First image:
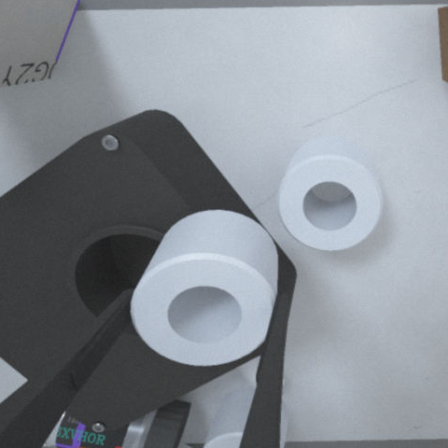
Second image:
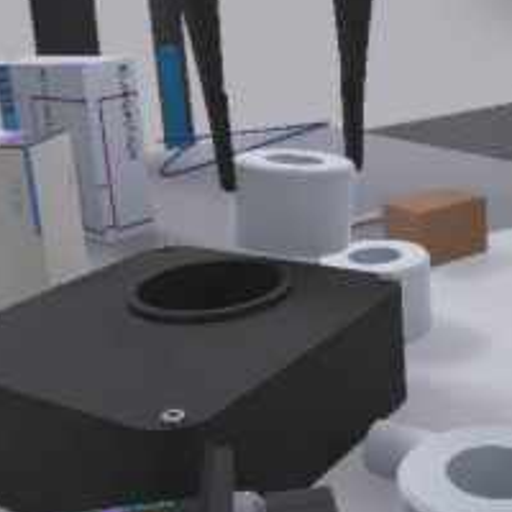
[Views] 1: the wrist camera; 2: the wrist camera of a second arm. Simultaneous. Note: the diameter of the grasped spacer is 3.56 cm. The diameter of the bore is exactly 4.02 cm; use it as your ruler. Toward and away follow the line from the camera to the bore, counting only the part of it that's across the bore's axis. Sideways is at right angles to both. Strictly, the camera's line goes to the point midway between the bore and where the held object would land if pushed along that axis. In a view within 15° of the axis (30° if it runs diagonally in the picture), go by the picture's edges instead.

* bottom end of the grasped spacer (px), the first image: [219, 261]
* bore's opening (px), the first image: [138, 288]
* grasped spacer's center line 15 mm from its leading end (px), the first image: [211, 292]
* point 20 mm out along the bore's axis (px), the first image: [103, 331]
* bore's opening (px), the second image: [209, 283]
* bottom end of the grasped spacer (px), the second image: [289, 240]
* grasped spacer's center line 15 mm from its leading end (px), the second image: [292, 191]
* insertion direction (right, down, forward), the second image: [0.08, 0.97, 0.24]
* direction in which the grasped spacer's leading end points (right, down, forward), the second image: [-0.06, 0.98, 0.21]
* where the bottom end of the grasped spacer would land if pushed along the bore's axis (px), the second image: [290, 252]
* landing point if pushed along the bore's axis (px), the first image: [222, 255]

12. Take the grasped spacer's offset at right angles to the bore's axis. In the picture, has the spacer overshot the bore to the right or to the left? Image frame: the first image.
It has overshot to the right.

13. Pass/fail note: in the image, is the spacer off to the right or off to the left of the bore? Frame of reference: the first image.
Off to the right

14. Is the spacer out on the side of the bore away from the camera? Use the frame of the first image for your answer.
No

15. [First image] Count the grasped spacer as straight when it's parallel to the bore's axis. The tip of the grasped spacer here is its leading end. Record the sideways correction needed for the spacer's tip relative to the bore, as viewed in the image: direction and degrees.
Right, 7°

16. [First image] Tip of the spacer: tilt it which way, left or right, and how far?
7° to the right
